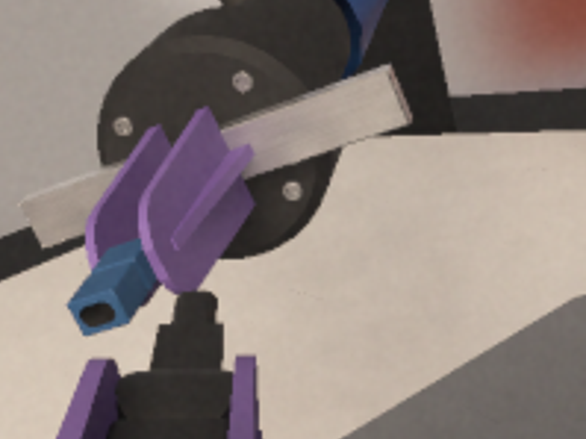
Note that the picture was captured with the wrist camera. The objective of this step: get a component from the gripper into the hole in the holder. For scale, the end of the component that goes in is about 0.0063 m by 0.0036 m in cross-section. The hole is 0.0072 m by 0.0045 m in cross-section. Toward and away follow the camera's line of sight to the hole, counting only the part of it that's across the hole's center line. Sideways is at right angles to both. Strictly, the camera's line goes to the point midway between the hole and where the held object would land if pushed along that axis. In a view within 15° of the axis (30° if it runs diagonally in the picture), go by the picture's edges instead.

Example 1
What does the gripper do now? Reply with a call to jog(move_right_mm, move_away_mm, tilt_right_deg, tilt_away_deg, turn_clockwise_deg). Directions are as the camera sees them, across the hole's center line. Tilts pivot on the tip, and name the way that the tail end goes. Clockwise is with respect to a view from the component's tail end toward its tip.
jog(-12.7, 30.9, -9, 8, -23)
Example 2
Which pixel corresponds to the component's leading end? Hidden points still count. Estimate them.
[196, 301]
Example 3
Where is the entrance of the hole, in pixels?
[97, 314]
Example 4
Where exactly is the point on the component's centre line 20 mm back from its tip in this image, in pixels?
[185, 375]
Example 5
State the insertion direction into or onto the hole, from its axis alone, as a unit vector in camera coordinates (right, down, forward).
[0.20, -0.38, 0.90]
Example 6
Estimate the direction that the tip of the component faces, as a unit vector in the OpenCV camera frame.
[0.00, -0.35, 0.94]
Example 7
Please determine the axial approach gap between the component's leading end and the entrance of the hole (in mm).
24.9
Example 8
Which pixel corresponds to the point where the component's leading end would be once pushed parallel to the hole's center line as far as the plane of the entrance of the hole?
[236, 227]
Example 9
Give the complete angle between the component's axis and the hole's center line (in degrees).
12
